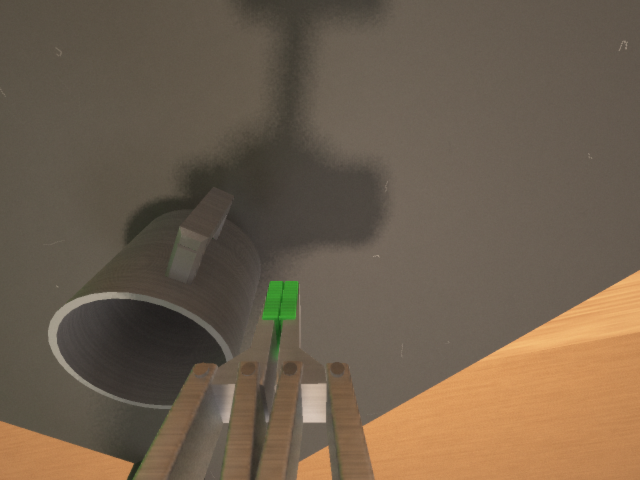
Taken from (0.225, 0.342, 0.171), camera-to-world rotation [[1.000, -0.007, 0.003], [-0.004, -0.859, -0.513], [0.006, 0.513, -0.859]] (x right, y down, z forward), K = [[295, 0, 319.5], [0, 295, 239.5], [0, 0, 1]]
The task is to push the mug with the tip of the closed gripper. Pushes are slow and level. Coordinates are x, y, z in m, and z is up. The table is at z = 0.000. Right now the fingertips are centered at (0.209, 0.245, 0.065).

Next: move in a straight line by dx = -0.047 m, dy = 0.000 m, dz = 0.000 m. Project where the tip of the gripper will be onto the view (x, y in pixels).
(187, 301)

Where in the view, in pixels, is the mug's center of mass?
(185, 287)

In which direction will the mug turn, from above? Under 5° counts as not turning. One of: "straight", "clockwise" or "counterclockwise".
counterclockwise

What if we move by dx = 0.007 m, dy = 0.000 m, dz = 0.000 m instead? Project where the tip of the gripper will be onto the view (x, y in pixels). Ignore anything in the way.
(299, 301)

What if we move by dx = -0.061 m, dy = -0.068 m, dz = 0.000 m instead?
(189, 387)

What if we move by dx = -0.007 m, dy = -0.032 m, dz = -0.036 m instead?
(283, 300)
